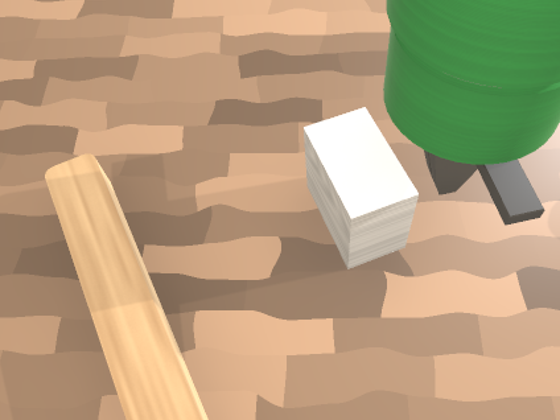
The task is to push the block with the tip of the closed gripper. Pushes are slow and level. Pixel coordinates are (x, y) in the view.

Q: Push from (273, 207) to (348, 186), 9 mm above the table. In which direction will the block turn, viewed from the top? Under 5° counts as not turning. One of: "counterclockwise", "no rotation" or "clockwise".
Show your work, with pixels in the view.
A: In the view, it goes mostly right.
The center of mass is at (356, 189). Projected to the push's height, it's at (355, 206).
The push's line passes above the center of mass.
Pushing right, above the center of mass, turns it clockwise.
Answer: clockwise
